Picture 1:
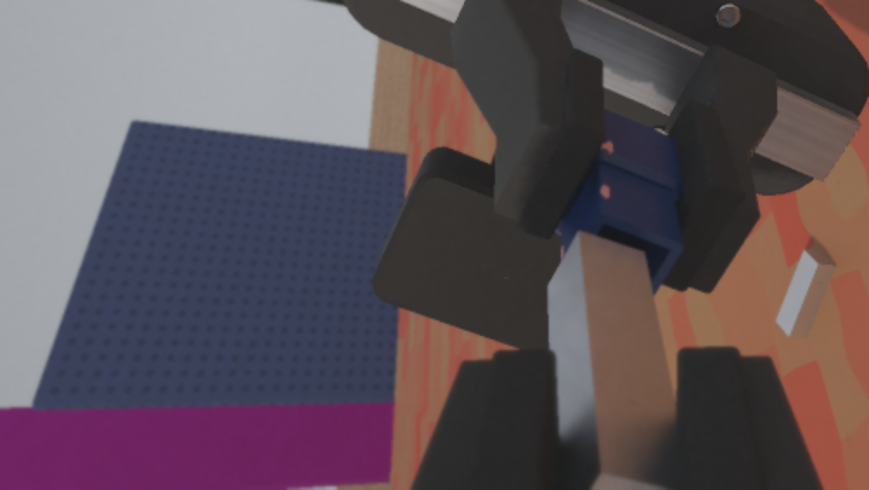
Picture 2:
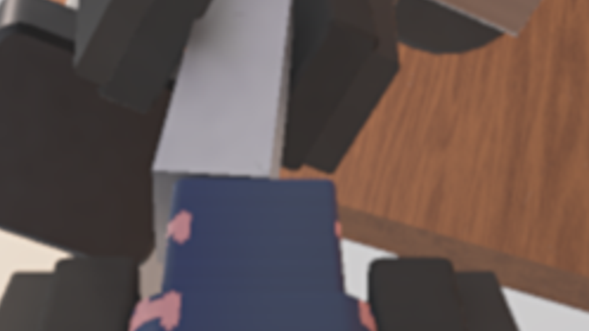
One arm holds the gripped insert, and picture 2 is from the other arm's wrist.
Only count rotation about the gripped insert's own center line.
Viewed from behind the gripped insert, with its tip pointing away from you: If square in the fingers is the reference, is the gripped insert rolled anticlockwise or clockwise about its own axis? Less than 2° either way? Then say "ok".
clockwise
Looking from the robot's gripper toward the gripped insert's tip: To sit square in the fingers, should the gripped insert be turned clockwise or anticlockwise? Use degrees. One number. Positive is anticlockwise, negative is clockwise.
27
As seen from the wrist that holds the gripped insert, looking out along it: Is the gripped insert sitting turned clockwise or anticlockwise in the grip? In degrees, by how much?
27° clockwise
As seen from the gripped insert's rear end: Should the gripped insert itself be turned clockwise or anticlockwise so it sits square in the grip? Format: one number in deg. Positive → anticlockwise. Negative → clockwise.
27
